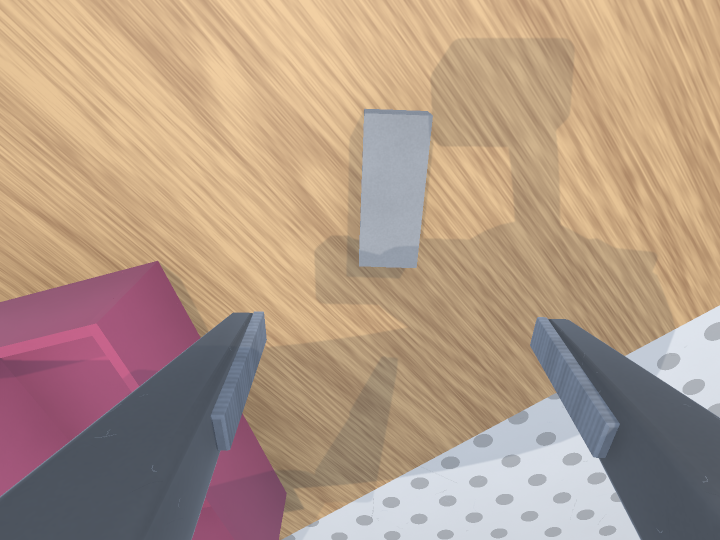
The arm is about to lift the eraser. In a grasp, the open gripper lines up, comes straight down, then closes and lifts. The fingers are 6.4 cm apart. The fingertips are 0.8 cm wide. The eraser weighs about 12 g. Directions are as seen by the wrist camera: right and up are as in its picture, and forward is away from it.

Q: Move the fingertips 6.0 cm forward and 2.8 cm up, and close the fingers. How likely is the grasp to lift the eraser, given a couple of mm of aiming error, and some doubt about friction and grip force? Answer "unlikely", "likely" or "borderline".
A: likely
